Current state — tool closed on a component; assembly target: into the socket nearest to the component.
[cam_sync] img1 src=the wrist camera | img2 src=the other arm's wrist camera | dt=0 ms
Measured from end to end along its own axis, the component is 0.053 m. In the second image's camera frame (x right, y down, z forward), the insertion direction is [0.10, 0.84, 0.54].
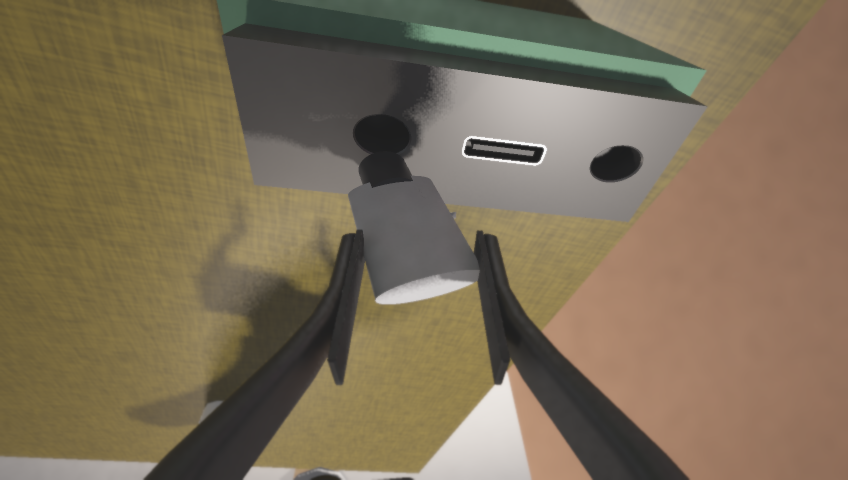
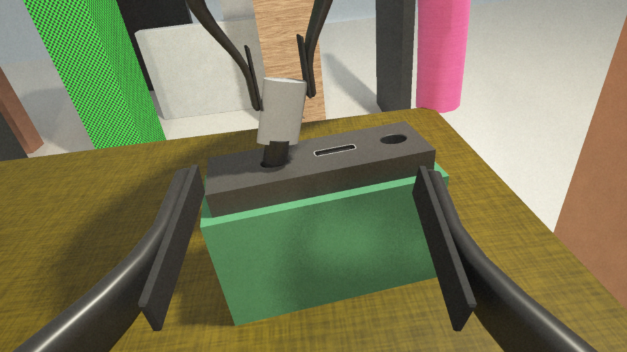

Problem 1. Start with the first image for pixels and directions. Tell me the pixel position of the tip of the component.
[381, 166]
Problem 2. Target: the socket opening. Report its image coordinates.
[382, 136]
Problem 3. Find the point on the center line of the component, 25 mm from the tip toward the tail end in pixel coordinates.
[401, 212]
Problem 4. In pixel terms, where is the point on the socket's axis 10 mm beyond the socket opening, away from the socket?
[380, 150]
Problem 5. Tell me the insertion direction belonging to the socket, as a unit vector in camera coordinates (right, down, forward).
[-0.03, -0.66, 0.75]
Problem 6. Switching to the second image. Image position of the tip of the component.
[275, 160]
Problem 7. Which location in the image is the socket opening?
[274, 161]
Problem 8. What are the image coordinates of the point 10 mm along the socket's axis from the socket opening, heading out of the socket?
[271, 148]
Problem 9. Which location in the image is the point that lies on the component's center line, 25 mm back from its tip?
[280, 125]
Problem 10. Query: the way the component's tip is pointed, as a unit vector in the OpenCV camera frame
[-0.18, 0.85, 0.50]
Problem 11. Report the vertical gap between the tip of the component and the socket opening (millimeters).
5.1
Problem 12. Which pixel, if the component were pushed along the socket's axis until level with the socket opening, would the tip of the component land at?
[276, 167]
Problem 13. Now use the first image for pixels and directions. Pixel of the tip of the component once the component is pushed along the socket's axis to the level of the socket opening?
[382, 158]
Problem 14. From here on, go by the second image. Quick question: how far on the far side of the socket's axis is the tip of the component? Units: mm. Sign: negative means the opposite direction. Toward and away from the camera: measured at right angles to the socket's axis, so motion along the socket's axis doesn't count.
-8.1
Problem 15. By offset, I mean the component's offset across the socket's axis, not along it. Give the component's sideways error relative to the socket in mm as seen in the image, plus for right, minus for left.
+0.7 mm
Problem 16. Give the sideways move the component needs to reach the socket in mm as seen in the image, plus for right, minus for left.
-0.7 mm
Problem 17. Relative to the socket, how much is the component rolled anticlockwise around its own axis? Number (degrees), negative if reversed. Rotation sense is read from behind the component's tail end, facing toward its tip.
+7
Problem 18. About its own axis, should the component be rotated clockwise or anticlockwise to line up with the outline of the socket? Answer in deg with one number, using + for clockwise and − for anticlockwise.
+7
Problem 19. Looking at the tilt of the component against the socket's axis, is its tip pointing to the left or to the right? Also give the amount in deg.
16 degrees left
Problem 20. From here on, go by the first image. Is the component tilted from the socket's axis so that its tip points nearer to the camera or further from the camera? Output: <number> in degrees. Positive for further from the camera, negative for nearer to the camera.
0
